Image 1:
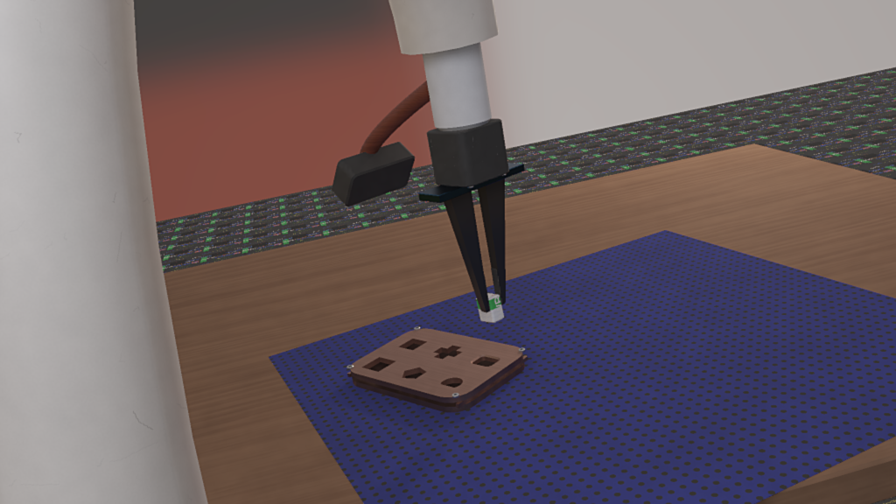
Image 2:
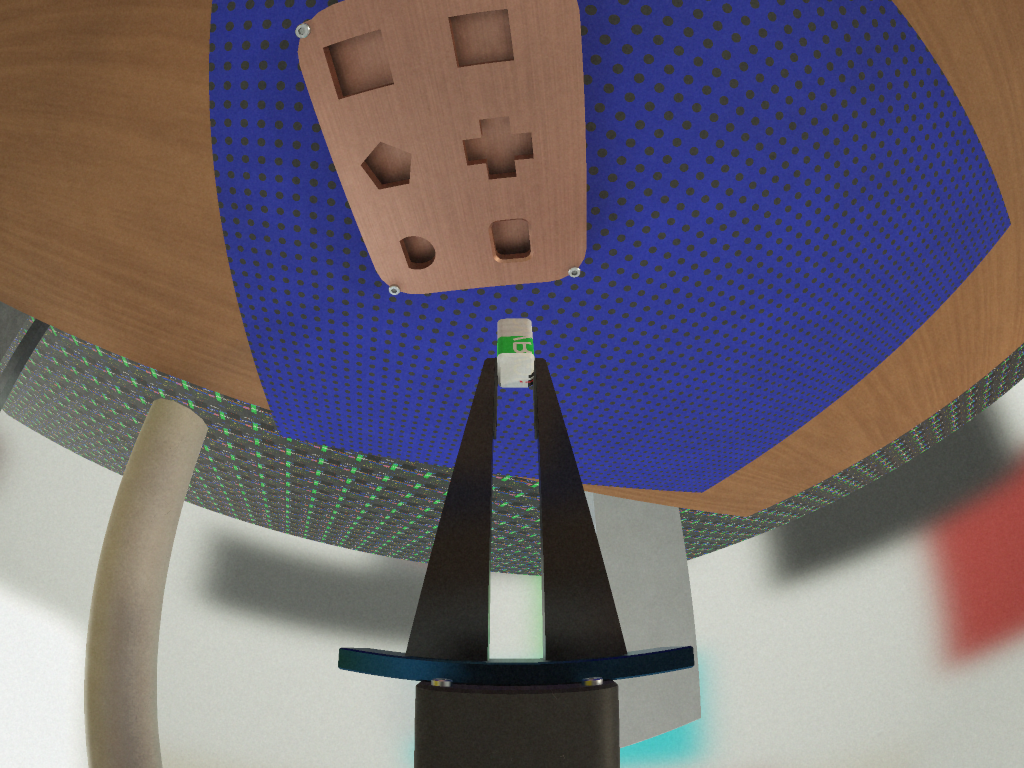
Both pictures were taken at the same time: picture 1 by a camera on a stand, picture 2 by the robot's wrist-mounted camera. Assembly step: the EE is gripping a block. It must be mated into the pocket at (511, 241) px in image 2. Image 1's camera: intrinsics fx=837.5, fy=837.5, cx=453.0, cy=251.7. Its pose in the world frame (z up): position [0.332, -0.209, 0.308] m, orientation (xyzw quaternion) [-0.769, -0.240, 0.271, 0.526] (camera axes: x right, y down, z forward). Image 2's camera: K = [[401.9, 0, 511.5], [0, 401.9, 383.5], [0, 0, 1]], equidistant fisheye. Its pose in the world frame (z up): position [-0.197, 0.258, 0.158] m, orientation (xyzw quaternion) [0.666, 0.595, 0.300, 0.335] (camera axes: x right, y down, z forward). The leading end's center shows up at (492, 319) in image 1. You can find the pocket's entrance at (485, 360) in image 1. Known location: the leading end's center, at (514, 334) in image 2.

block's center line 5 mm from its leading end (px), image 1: (491, 313)
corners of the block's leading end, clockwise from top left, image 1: (481, 321), (491, 316), (503, 318), (494, 322)
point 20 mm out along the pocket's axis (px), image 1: (481, 338)
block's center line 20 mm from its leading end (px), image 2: (515, 372)
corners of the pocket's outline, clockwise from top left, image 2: (490, 223), (527, 220), (531, 258), (496, 261)
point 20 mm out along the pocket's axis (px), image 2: (511, 269)
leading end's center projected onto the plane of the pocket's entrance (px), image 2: (514, 271)
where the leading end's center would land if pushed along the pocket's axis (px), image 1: (500, 364)
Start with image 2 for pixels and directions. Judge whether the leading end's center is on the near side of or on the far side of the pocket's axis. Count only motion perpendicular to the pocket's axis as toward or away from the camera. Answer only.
far side
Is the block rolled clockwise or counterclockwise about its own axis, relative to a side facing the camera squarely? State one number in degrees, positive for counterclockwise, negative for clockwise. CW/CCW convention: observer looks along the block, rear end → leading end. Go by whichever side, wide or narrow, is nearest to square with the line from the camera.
-1.7
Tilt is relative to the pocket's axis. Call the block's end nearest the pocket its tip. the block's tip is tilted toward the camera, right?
no
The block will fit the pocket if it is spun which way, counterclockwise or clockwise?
counterclockwise
